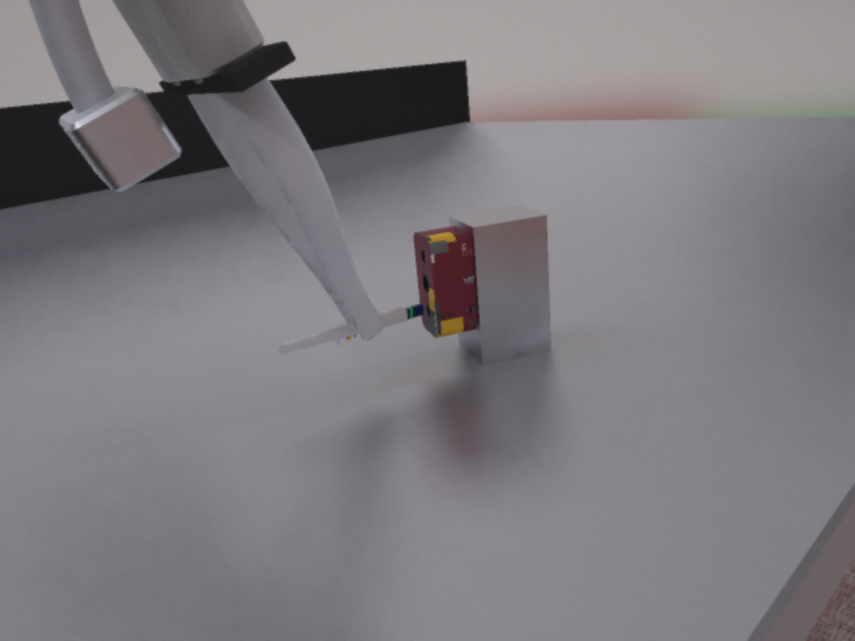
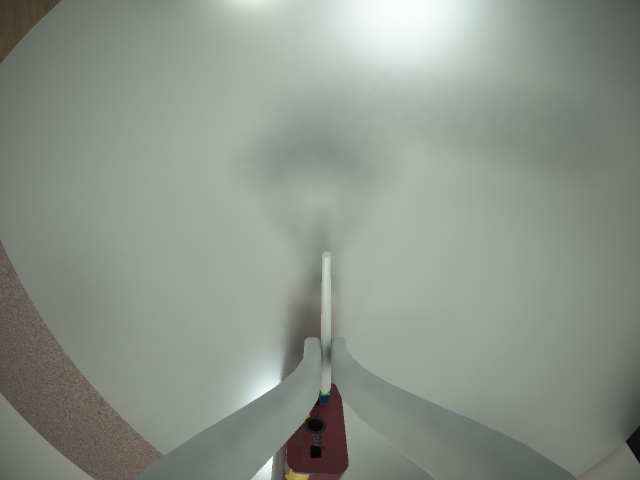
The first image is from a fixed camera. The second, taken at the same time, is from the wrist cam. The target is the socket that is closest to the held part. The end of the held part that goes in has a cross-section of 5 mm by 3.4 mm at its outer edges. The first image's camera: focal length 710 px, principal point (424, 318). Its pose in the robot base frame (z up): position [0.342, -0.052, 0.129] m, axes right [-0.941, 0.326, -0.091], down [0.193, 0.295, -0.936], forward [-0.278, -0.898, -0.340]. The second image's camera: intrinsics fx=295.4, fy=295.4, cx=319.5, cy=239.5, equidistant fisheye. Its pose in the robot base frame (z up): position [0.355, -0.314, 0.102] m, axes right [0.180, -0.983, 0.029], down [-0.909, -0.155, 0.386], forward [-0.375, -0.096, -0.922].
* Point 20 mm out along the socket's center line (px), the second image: (323, 370)
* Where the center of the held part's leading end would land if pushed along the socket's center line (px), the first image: (425, 308)
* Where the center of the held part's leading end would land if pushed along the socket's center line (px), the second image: (324, 401)
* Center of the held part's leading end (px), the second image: (325, 398)
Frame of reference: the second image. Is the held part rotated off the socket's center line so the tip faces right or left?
Right
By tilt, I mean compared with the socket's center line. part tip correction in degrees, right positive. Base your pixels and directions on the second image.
-11
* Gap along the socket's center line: 1.8 mm
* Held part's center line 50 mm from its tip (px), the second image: (326, 301)
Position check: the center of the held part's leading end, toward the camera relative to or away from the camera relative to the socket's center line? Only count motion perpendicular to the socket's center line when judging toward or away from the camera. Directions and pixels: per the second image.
Away
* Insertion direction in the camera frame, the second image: [-0.18, 0.91, 0.37]
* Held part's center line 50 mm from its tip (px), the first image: (317, 339)
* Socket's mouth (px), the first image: (428, 310)
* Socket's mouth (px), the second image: (314, 400)
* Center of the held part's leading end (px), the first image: (421, 308)
